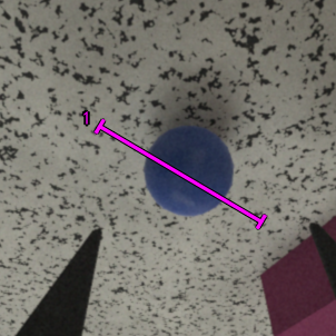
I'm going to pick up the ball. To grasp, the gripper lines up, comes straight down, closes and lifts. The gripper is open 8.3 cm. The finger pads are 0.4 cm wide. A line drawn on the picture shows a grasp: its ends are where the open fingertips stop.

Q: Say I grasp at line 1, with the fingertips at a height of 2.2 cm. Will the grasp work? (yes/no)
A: yes
